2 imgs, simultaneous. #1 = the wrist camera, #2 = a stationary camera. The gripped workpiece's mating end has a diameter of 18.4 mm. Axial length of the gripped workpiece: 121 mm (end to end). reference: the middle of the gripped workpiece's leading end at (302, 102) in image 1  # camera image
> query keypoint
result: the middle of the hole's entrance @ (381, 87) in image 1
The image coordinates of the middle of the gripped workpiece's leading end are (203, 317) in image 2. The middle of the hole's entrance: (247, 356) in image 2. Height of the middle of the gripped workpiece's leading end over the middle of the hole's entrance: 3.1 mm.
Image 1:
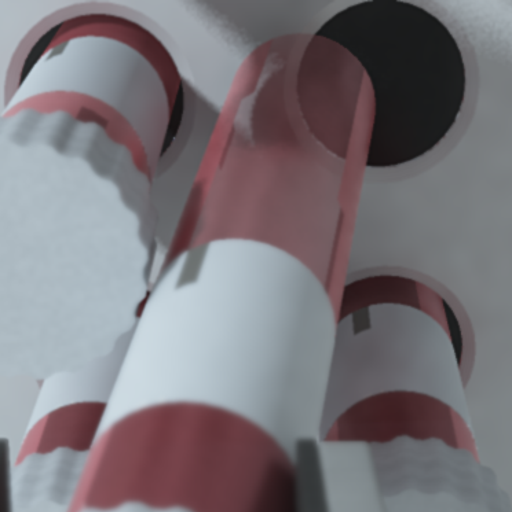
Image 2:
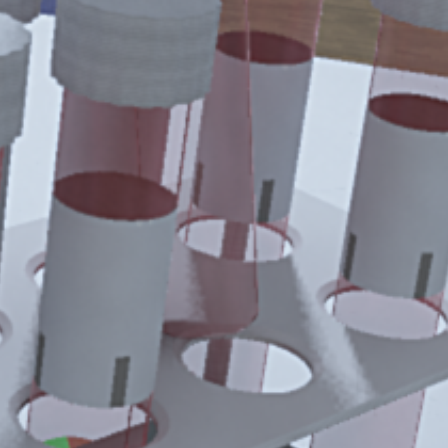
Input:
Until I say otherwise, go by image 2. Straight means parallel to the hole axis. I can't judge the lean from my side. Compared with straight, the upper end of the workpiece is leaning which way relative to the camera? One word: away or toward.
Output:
toward

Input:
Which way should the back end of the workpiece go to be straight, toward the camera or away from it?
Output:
Away from the camera, by 2°.

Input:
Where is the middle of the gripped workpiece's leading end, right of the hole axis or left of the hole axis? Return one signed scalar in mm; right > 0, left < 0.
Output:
-8.2

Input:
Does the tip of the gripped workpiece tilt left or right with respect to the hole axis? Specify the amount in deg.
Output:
right, 10°

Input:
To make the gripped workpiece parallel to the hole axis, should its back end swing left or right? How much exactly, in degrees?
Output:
right, 10°

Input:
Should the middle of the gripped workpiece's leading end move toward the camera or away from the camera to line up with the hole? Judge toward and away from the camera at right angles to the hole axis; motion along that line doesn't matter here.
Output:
toward

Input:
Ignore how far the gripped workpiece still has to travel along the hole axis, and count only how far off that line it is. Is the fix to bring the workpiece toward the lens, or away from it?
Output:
Toward the lens, 5.8 mm.
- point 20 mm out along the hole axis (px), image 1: (389, 125)
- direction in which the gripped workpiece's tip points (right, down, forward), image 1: [0.14, -0.57, 0.81]
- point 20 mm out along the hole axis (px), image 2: (264, 244)
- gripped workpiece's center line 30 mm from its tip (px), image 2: (194, 148)
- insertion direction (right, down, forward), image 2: [-0.10, 0.92, 0.39]
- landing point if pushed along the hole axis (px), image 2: (200, 334)
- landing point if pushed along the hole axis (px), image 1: (302, 97)

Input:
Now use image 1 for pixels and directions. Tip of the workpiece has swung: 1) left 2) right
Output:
2

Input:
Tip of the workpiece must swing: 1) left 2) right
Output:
1
